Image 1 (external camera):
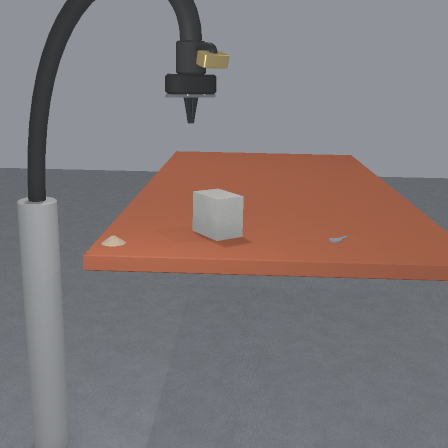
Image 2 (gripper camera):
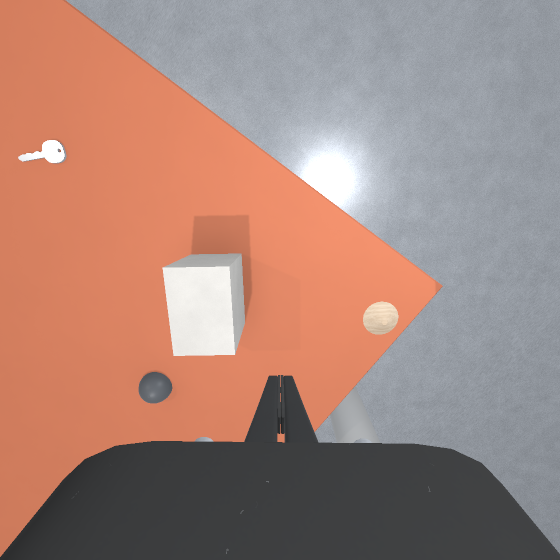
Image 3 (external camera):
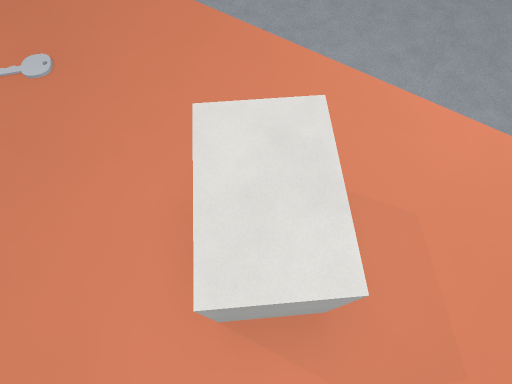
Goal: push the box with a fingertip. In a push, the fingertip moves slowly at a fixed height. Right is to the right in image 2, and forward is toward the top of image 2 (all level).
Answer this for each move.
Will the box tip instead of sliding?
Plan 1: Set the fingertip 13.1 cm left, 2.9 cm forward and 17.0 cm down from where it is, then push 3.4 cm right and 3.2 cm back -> No
